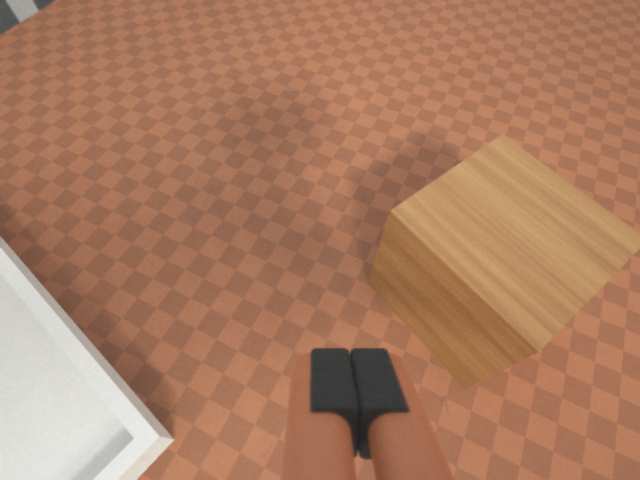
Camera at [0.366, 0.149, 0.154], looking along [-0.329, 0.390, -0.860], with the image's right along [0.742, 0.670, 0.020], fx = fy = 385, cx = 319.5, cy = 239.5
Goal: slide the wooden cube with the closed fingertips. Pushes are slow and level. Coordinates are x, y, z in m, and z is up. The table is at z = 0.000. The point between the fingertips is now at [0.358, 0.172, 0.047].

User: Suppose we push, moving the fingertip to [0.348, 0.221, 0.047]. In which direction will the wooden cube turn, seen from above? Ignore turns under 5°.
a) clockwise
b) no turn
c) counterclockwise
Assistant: a

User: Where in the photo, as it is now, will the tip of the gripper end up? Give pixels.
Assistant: [420, 235]

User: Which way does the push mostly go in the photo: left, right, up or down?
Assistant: up

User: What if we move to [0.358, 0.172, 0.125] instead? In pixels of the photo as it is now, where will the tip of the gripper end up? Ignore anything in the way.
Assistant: [419, 185]

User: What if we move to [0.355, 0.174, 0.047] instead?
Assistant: [344, 357]

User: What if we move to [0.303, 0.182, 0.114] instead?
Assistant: [180, 25]
